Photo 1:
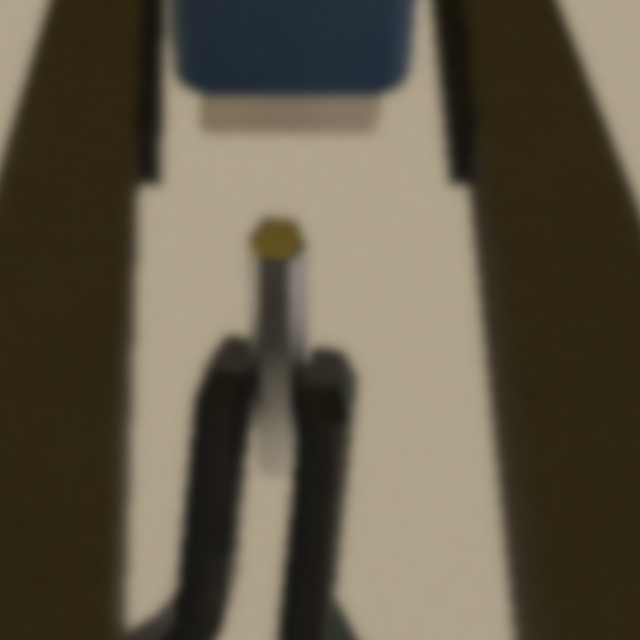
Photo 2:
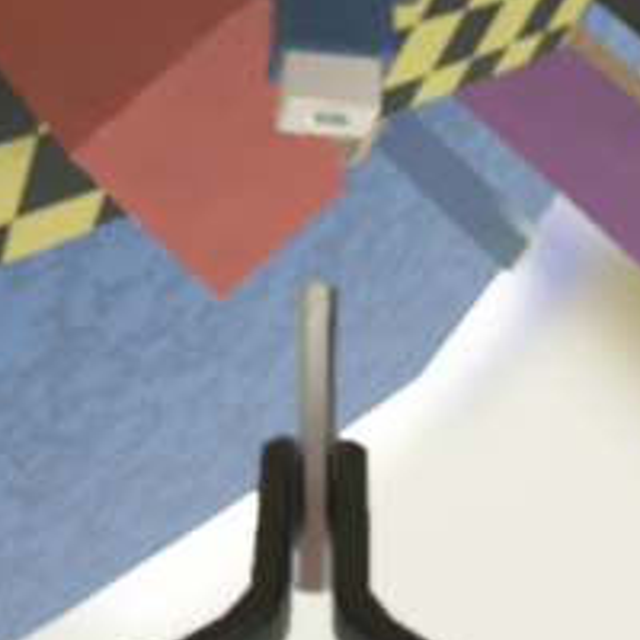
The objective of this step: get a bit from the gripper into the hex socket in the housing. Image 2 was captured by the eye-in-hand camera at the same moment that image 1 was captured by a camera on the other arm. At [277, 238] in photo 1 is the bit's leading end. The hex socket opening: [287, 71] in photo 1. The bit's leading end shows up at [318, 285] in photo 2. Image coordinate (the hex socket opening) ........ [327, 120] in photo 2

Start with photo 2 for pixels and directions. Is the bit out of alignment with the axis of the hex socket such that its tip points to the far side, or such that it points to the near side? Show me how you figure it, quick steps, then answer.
If it were straight, the bit would be seen about 78° from end-on
It's seen about 82° from end-on
Its rear end leans 82 - 78 = 4° to the far side, so its tip points to the near side
Final answer: near side
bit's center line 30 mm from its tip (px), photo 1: [279, 453]
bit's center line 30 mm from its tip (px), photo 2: [314, 583]
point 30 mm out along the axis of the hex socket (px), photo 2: [318, 407]
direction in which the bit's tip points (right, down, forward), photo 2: [0.01, -0.94, 0.34]
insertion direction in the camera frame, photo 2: [0.02, -0.92, 0.39]
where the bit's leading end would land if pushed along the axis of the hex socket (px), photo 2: [324, 121]
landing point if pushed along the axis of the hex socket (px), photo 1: [282, 66]
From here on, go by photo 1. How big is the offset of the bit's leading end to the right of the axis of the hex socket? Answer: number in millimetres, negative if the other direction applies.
-0.3
